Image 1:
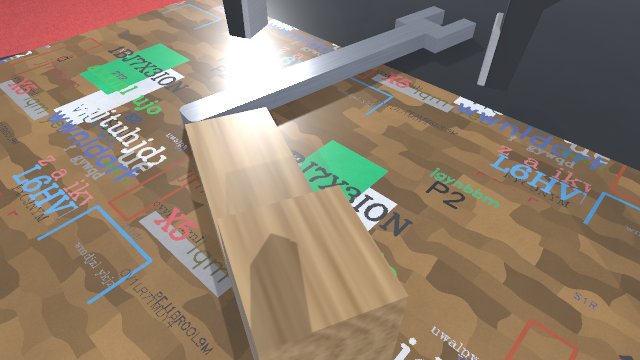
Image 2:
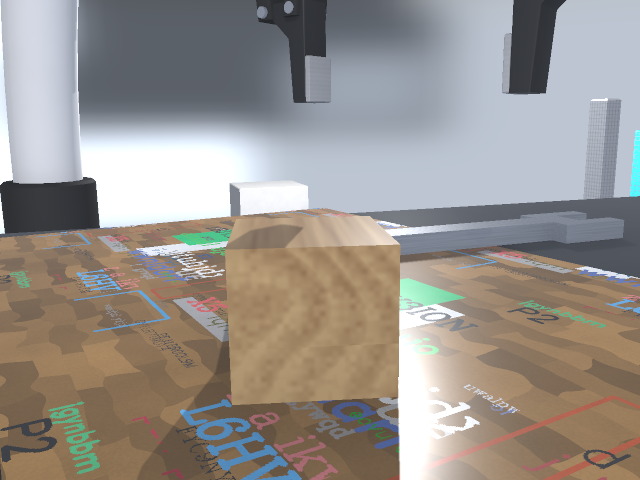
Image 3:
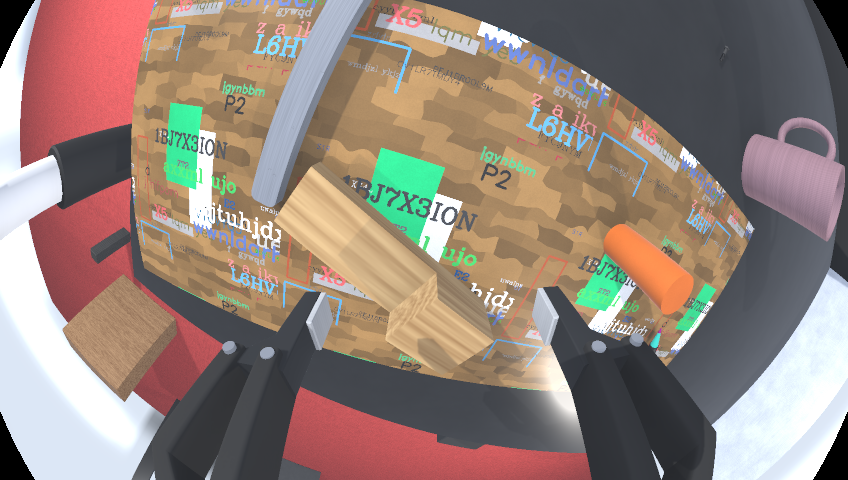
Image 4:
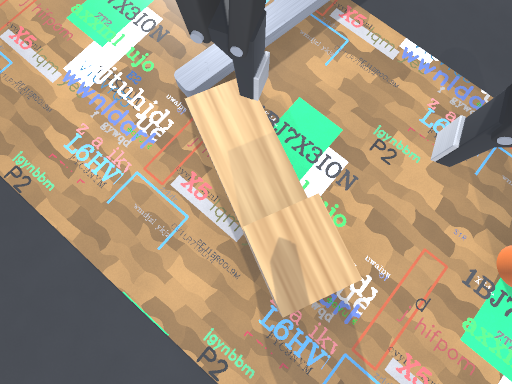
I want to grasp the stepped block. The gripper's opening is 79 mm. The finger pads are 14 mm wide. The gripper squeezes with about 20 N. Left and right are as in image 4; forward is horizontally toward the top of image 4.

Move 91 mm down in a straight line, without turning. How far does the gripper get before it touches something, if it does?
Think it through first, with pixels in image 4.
Path of the gripper's tip: (346, 117) to (312, 174)
Height above the table: 81 mm to -10 mm
After 67 mm, a finger hits the stepped block at (256, 152).
Answer: About 67 mm
